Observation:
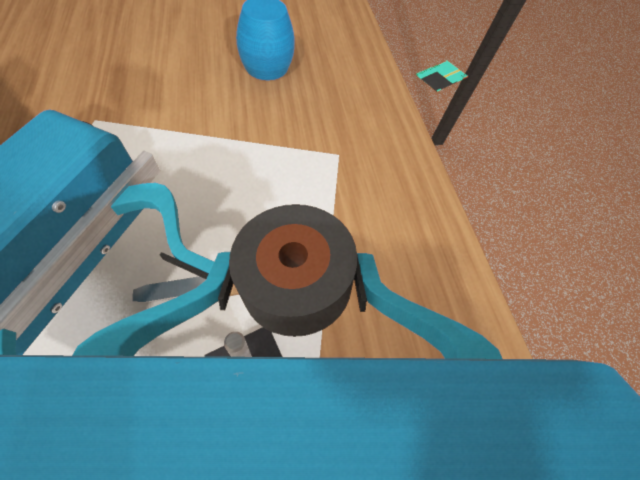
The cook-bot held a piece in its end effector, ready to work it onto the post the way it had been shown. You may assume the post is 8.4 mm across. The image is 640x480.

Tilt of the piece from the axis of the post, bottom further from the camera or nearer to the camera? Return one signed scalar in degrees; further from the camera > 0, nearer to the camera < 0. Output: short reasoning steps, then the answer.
If it were straight, the piece would be seen about 22° from end-on
It's seen about 25° from end-on
Its top leans 25 - 22 = 3° further from the camera, so its bottom points nearer to the camera
Answer: -3
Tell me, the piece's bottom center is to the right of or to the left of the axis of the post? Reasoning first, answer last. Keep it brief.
Bottom at [296, 282], post at [234, 341]
Gap along the axis ≈ 19.8 mm
Pushed straight on, it lands at [294, 298]
Its miss has a component of 65.1 px to the right
Scale that way ≈ 2.41 px/mm
Offset = 65.1 / 2.41 = 27.0 mm
Answer: right
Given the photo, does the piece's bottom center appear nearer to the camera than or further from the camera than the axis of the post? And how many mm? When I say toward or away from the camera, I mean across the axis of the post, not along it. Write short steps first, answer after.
Bottom at [296, 282], post at [234, 341]
Gap along the axis ≈ 19.8 mm
Pushed straight on, it lands at [294, 298]
Its miss has a component of 31.9 px further from the camera
Scale that way ≈ 2.34 px/mm
Offset = 31.9 / 2.34 = 13.6 mm
Answer: further, 13.6 mm
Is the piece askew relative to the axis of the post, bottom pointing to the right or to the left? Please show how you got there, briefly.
Bottom at [296, 282]
20 mm back along its center line: [293, 256]
If it were straight, that would be at [299, 259]
The difference has a component of 5.1 px to the left
At about 2.96 px/mm, that's 5.1 / 2.96 = 1.7 mm
Its top leans asin(1.7 / 20) = 5° that way, so its bottom points to the right
Answer: right
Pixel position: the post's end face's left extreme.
[226, 342]
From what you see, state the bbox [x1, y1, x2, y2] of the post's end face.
[226, 333, 242, 349]
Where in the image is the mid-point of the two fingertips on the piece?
[295, 256]
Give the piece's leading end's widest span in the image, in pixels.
110 px
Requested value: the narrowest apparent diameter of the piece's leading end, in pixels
101 px
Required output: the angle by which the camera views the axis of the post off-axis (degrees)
14 degrees
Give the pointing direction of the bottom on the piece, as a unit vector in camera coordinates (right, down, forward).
[0.02, 0.54, 0.84]
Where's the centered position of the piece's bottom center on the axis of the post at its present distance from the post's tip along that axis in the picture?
[227, 328]
